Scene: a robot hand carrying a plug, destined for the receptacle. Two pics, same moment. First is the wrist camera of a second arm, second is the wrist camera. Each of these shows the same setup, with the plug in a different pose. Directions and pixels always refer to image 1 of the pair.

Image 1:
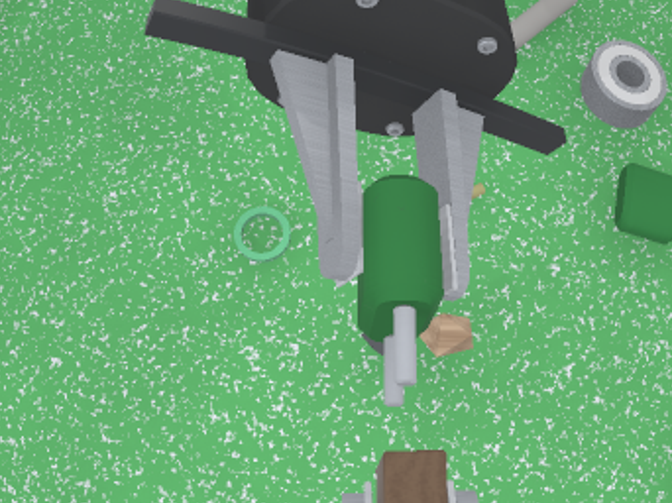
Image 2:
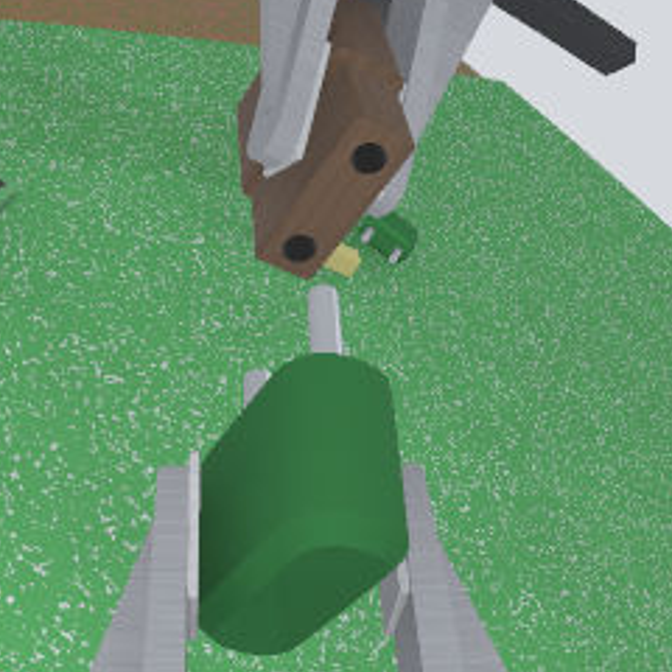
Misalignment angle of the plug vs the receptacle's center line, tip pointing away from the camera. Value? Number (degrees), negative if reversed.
-2

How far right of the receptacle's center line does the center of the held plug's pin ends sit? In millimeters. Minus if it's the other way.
-1.3

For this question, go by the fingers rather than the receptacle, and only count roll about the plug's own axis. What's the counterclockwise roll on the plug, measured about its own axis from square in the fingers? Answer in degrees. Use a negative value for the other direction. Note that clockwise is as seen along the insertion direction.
-26

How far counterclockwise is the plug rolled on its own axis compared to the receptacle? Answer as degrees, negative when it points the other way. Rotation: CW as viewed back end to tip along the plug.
3
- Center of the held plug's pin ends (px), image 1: (399, 395)
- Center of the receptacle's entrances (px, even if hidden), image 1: (407, 459)
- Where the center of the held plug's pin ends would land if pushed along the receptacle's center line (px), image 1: (400, 467)

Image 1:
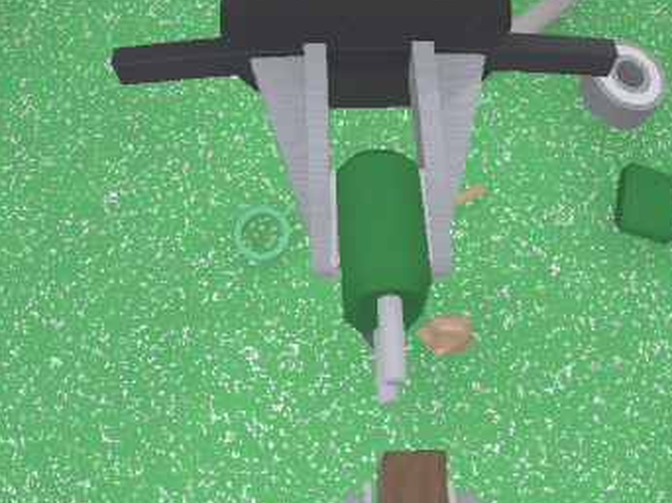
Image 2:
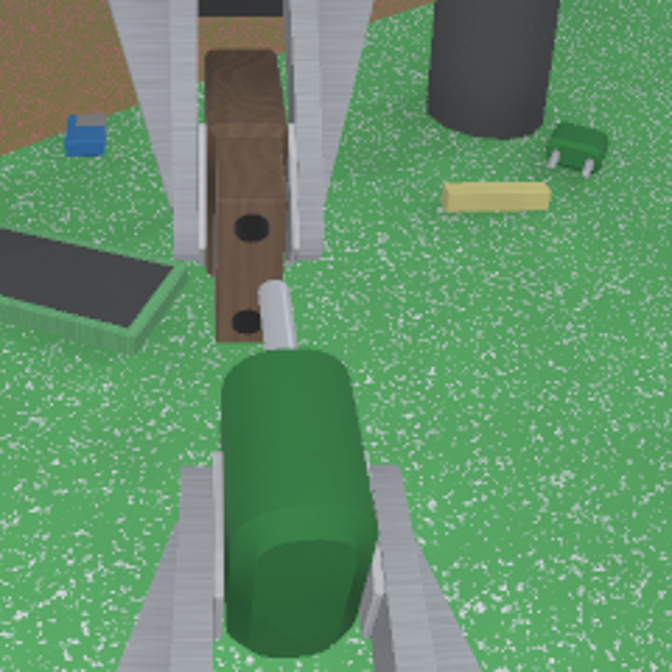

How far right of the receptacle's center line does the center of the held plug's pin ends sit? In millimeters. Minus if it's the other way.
-2.6

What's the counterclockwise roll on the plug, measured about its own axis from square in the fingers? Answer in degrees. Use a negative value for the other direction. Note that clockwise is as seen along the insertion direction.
0

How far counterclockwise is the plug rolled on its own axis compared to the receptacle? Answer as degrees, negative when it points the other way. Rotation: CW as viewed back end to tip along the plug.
0
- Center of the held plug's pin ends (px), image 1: (391, 394)
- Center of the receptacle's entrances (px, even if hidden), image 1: (407, 459)
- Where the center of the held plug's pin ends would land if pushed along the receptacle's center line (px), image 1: (393, 460)

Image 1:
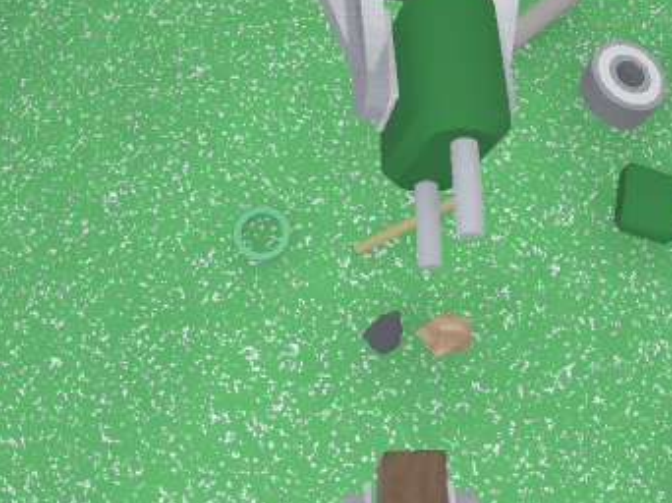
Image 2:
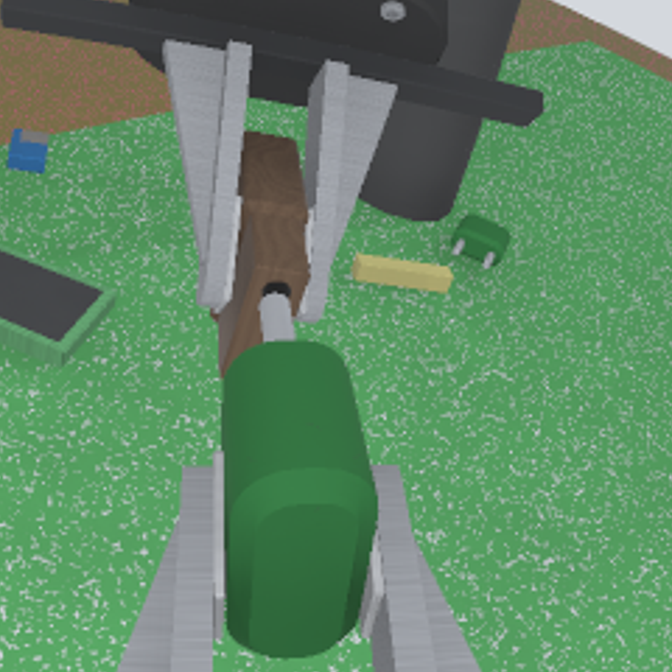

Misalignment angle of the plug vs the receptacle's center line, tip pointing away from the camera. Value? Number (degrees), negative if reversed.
8

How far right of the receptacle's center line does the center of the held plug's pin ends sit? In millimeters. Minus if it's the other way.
8.9

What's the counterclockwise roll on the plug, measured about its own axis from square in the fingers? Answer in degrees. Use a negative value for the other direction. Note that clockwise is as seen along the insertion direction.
0

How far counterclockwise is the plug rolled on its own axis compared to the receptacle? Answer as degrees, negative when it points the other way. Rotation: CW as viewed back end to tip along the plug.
12
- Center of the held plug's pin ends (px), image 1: (449, 252)
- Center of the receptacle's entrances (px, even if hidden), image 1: (407, 459)
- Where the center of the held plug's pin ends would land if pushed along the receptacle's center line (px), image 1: (460, 443)

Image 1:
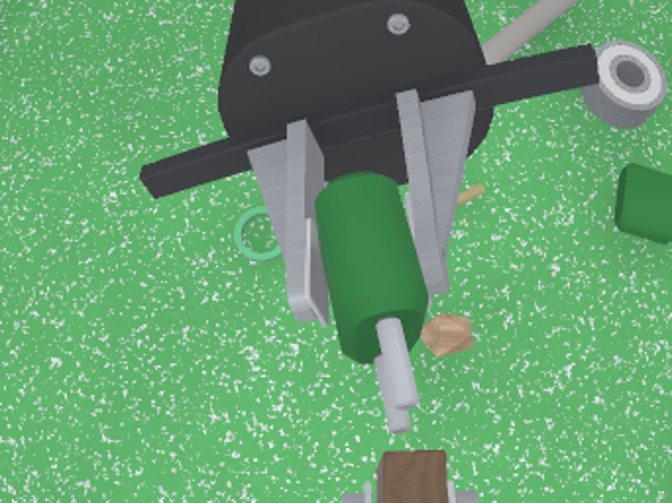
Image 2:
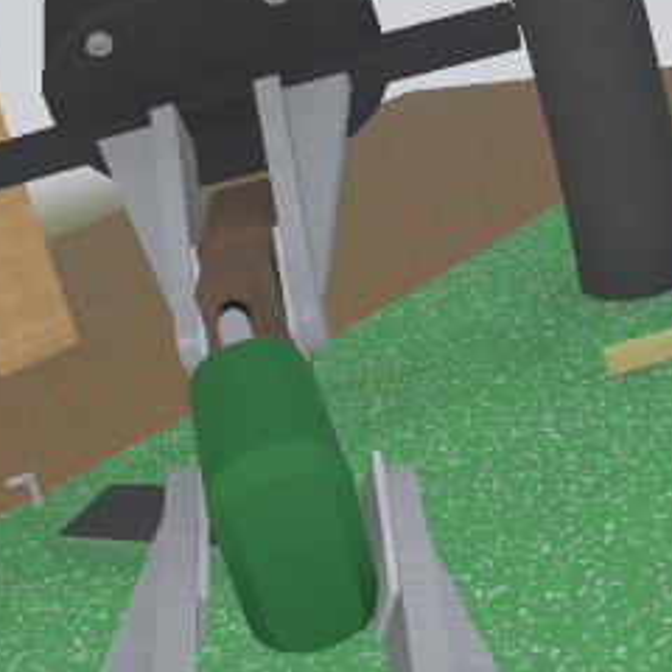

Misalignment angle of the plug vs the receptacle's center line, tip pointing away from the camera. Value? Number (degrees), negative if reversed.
-3

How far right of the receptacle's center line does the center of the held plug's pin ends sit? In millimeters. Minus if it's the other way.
-0.5

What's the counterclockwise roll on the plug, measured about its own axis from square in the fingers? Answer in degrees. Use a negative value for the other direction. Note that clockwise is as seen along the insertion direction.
16

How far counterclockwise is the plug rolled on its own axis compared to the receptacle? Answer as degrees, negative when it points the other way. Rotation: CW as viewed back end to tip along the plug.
-1
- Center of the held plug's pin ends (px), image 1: (403, 420)
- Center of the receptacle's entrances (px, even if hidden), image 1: (407, 459)
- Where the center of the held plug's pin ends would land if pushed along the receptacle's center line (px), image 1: (404, 458)

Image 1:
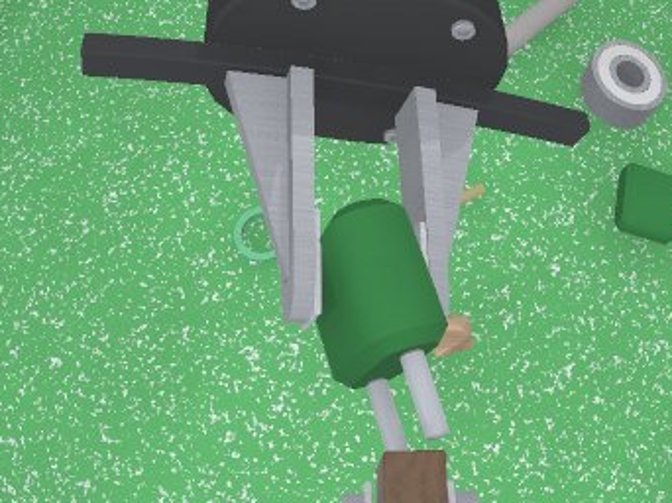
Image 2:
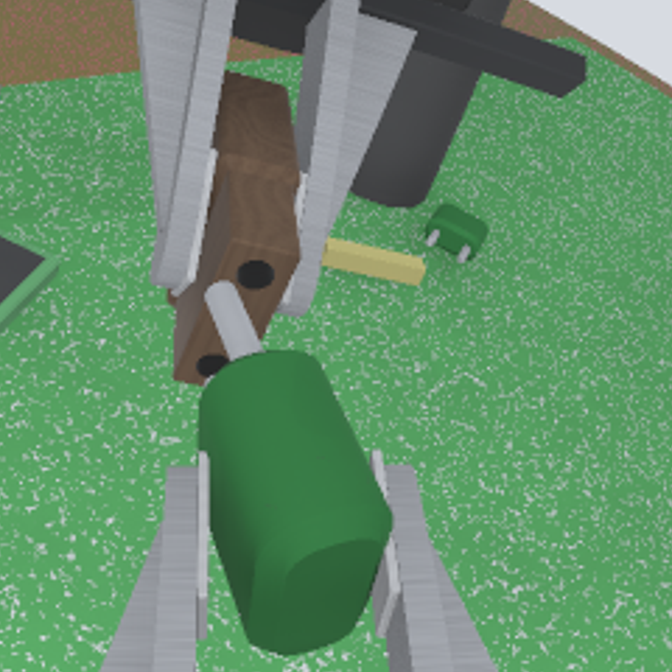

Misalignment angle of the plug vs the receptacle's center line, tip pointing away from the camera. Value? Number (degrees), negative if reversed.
4

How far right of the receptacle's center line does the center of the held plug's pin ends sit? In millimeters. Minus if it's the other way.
1.9

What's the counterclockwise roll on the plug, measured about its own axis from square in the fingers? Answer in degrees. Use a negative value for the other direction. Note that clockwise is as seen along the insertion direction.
0

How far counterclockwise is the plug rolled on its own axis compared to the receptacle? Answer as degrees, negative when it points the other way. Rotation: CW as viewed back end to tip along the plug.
17
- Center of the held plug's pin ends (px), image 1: (417, 447)
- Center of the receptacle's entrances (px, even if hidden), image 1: (407, 459)
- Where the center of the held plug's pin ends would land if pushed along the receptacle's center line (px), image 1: (417, 460)

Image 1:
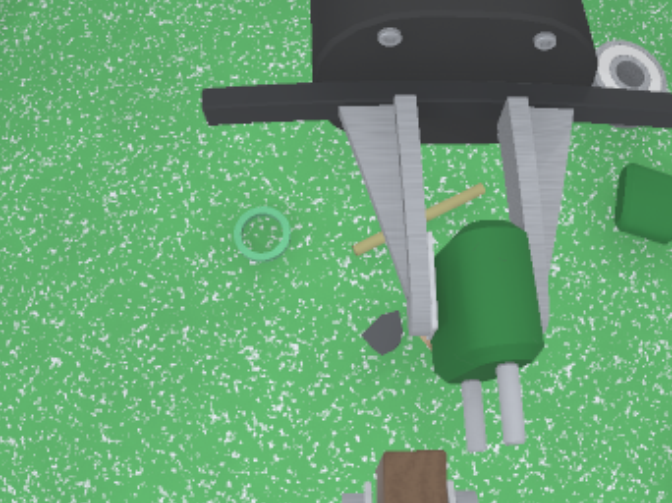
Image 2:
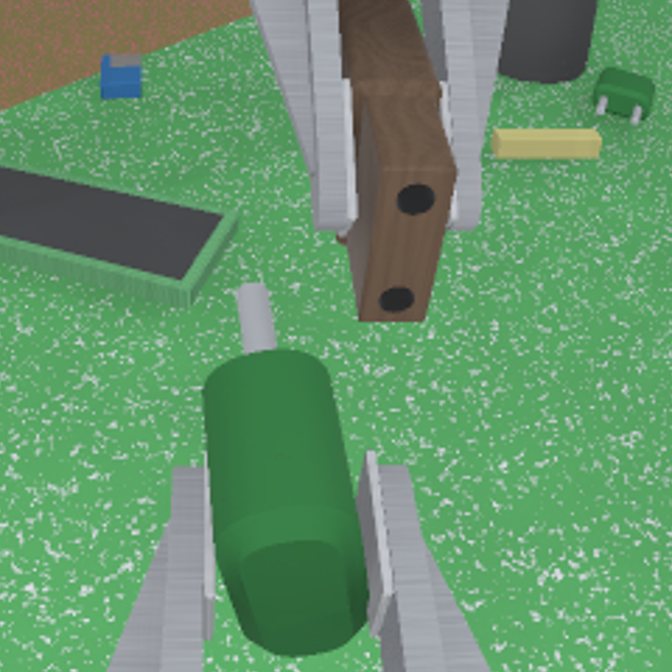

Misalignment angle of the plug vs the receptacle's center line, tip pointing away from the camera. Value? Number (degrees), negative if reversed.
4

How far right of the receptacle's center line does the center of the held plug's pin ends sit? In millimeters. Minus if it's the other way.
17.0

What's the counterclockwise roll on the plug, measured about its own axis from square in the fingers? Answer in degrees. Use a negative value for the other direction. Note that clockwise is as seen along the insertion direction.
12

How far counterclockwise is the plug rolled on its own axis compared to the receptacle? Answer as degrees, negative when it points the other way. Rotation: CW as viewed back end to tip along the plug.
12
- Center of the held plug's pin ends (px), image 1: (495, 448)
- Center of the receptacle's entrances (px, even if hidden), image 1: (407, 459)
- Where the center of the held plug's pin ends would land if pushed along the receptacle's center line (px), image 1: (495, 464)
